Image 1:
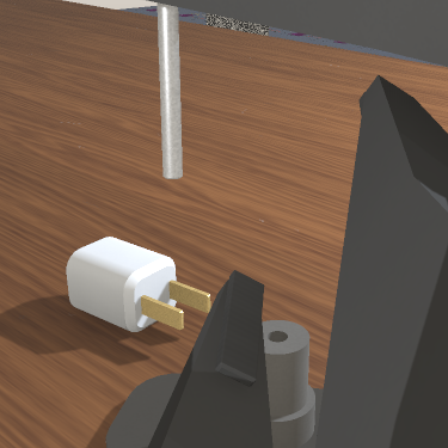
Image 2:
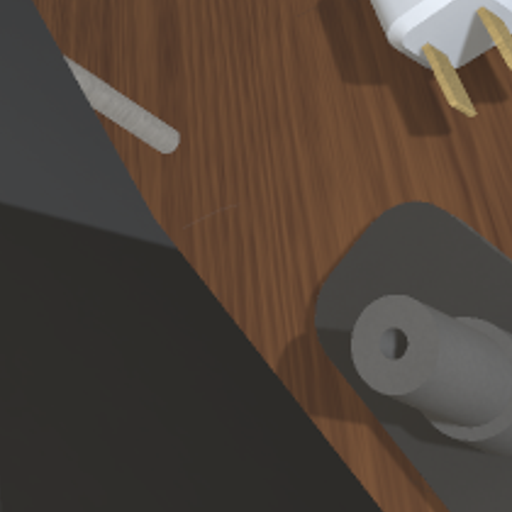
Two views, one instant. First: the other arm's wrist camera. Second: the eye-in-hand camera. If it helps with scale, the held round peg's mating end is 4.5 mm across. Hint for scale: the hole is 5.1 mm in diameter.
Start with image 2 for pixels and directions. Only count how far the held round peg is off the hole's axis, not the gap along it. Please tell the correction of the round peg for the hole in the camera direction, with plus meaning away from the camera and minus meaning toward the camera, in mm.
-23.5 mm
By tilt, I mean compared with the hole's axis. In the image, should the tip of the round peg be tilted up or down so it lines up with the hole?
up
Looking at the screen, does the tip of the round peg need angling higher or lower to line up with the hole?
Higher
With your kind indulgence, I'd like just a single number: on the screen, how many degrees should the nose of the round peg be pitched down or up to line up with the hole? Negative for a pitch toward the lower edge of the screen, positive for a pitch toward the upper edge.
+5.3°
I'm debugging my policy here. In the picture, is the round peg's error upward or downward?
Upward
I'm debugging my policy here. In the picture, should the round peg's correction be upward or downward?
Downward
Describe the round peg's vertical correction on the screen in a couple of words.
Move it down
